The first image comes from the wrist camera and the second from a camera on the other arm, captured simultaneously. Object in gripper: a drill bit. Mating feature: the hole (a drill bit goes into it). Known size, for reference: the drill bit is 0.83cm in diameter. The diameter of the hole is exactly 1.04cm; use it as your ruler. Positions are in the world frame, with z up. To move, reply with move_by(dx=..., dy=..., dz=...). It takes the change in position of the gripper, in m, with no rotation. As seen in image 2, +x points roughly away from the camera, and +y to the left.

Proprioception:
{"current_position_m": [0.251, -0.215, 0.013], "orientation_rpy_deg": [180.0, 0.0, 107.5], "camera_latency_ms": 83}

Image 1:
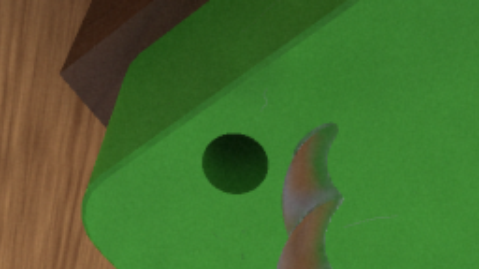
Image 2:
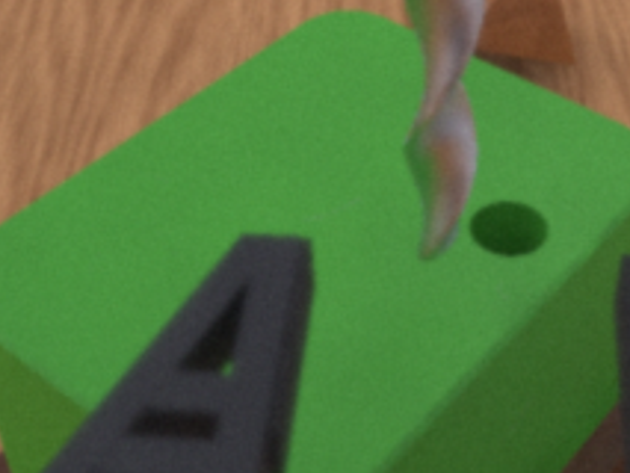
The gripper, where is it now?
[0.251, -0.215, 0.013]
